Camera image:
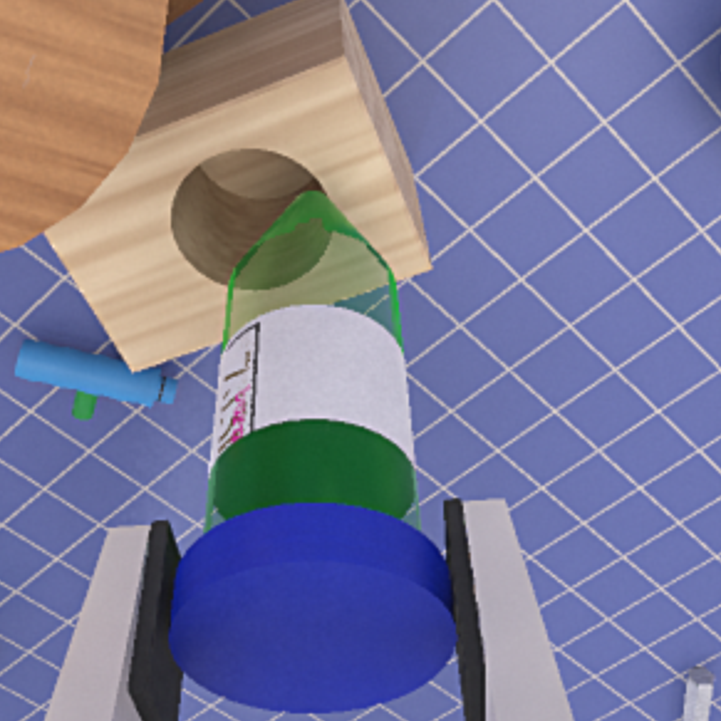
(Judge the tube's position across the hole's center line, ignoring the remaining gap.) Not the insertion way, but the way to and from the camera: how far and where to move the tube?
5.2 mm farther from the camera

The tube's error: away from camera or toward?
Toward the camera.

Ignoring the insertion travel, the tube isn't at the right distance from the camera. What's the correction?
Move it farther from the camera.

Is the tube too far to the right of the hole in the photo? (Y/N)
Y

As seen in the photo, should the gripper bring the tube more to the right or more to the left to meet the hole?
It should bring it more to the left.

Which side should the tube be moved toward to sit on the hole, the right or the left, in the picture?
left

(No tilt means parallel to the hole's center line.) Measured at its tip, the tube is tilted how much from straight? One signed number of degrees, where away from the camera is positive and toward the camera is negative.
-8.1°

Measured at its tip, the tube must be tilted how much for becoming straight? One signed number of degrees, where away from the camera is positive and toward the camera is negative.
+8.1°
